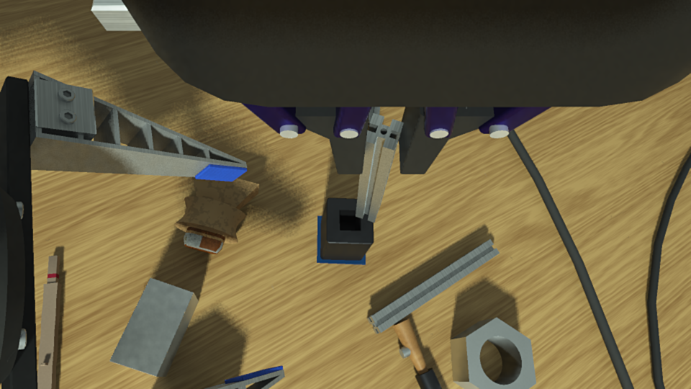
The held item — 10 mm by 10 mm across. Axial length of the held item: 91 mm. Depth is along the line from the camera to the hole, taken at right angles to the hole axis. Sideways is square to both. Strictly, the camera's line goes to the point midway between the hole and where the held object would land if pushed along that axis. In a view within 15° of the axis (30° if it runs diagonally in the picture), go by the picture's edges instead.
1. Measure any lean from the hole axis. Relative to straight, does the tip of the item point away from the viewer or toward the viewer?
away

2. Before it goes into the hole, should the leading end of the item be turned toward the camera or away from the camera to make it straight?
toward

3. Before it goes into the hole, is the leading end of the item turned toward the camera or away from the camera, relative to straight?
away

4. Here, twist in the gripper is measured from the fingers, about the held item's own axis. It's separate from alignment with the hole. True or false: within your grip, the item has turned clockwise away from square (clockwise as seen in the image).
True

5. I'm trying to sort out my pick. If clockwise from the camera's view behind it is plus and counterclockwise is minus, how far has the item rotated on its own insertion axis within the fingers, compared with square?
19°

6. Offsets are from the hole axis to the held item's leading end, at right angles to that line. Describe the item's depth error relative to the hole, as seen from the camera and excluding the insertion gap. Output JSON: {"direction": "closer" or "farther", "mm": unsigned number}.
{"direction": "farther", "mm": 4.7}

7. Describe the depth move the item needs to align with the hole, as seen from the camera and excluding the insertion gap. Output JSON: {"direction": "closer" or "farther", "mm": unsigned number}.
{"direction": "closer", "mm": 4.7}

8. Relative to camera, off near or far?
Far

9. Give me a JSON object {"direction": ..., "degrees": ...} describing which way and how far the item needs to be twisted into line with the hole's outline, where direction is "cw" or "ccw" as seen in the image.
{"direction": "ccw", "degrees": 19}

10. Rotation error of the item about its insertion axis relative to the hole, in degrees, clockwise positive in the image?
+19

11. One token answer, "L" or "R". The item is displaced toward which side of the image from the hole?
R

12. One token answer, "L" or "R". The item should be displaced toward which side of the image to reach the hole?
L

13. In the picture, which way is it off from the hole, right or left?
right

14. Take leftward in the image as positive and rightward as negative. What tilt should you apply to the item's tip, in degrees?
5°

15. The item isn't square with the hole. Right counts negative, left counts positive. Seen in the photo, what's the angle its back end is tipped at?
5°
